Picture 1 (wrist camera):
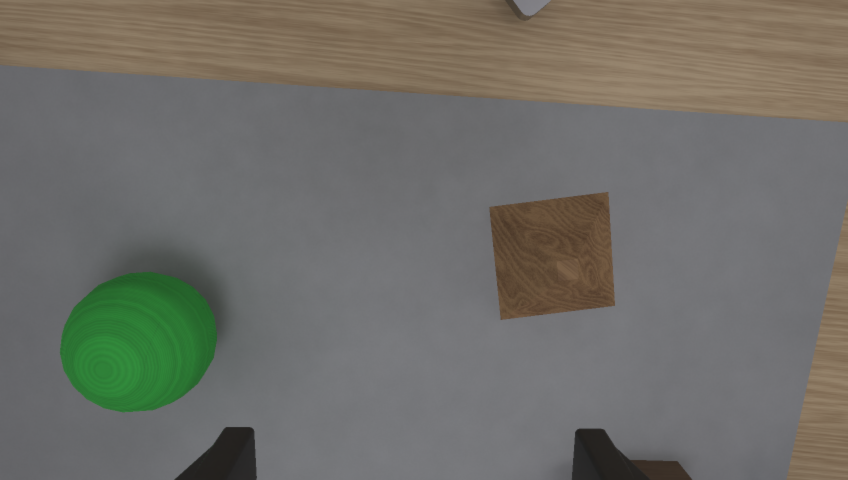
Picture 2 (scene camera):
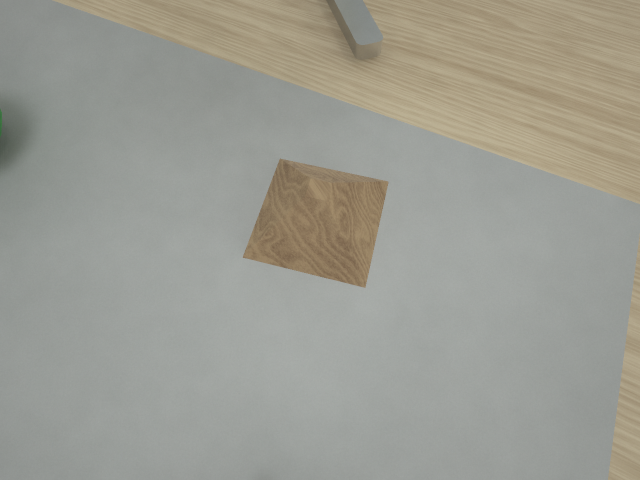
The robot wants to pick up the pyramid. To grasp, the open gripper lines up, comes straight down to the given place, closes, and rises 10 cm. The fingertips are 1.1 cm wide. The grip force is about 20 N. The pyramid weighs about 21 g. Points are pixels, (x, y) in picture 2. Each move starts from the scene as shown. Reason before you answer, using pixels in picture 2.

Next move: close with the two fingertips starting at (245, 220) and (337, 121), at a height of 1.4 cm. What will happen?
Way in: clear.
The fingers overlap it by 0.3 cm from their tips.
They meet a corner or a slope.
That's too steep for friction to hold.
Answer: It slips out of the fingers as they lift.

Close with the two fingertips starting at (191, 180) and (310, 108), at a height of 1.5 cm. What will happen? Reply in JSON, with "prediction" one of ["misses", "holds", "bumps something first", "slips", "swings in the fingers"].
Way in: clear.
Between the pads: nothing. They close 2.1 cm to the side of it.
Answer: {"prediction": "misses"}
